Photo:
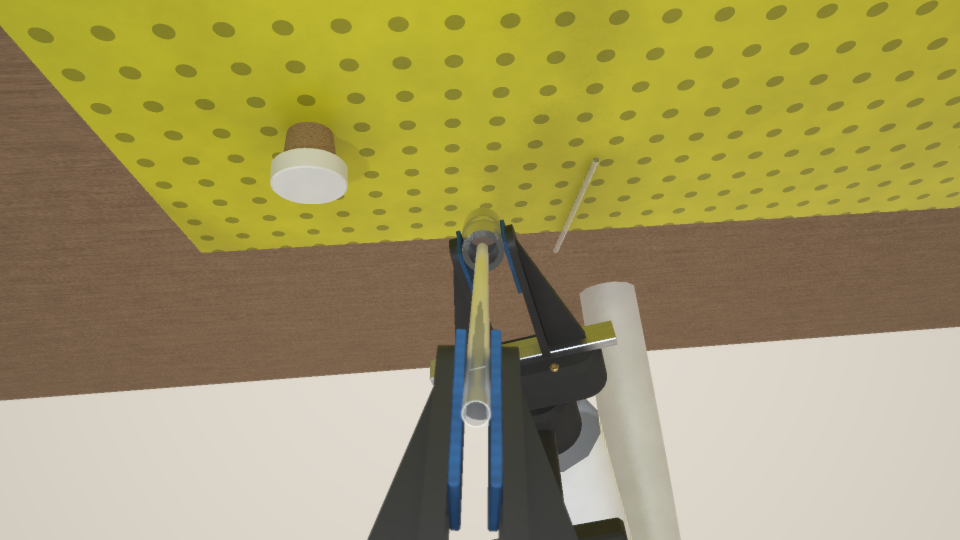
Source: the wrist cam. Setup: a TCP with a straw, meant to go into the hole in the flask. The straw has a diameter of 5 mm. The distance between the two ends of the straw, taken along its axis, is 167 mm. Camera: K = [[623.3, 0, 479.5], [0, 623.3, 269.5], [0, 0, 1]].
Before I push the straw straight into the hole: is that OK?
Yes. It's lined up and straight, so slide it straight in.
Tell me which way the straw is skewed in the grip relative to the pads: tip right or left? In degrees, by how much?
0°
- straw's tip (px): [482, 248]
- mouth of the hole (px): [483, 251]
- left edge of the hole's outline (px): [467, 251]
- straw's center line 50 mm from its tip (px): [481, 272]
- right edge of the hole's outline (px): [498, 251]
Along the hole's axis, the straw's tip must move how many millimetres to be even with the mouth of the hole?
Hard to tell from nearly end-on: about 0 to 9 mm. A side view would help.
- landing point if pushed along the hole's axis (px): [482, 247]
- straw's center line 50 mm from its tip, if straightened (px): [482, 272]
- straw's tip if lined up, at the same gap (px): [483, 252]
